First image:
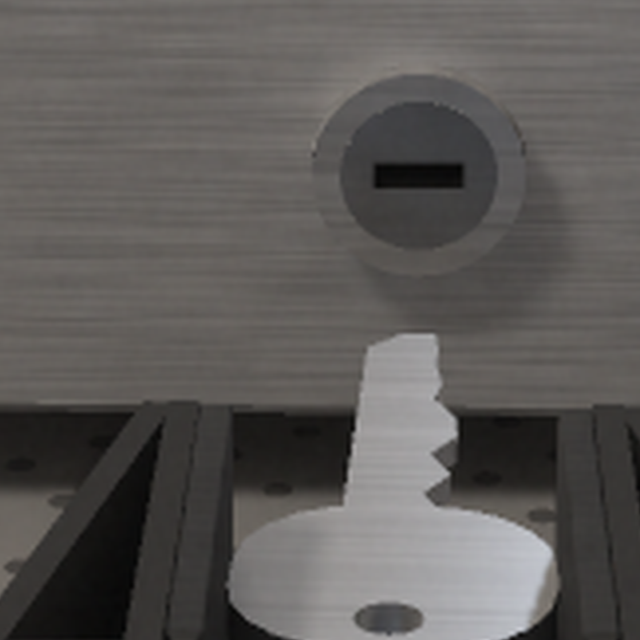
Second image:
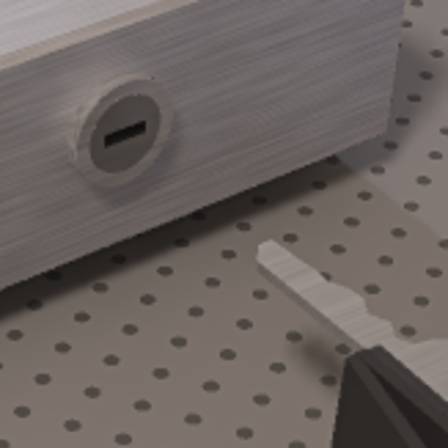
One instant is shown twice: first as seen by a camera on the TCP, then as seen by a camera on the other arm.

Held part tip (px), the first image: (420, 345)
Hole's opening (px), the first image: (418, 175)
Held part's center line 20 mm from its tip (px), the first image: (408, 456)
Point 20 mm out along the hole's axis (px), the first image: (419, 268)
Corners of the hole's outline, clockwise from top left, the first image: (373, 162), (465, 163), (464, 189), (372, 188)
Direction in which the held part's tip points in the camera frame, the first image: [0.03, -0.15, 0.99]
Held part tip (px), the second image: (264, 247)
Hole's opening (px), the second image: (125, 133)
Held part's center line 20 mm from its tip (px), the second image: (351, 316)
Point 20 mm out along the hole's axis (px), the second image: (203, 198)
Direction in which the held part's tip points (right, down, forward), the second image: [-0.52, -0.58, 0.63]
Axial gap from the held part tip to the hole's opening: 35 mm
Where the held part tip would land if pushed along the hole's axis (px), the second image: (125, 132)
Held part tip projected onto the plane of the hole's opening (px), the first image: (419, 173)

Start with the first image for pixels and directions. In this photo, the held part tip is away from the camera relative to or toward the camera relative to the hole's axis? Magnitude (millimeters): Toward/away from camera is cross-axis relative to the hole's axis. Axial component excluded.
0 mm

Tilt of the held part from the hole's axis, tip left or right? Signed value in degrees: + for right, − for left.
2

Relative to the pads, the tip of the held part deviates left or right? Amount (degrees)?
2 degrees right

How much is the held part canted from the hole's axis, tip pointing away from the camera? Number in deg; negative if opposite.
3

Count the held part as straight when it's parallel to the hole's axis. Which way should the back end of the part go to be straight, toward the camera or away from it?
Away from the camera, by 3°.
